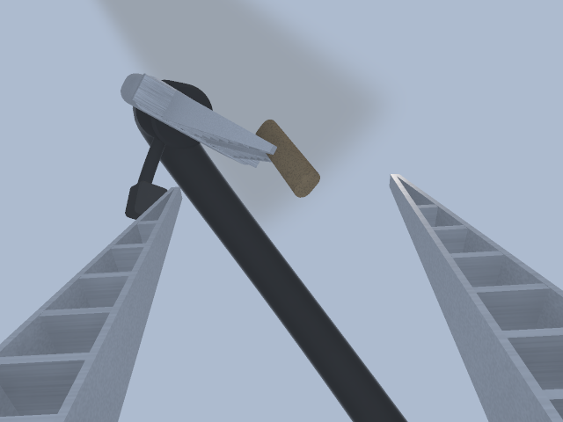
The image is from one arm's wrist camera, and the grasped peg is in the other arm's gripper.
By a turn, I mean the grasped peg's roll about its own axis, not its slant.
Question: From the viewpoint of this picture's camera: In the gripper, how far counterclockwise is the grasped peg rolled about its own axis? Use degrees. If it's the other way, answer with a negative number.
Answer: 0
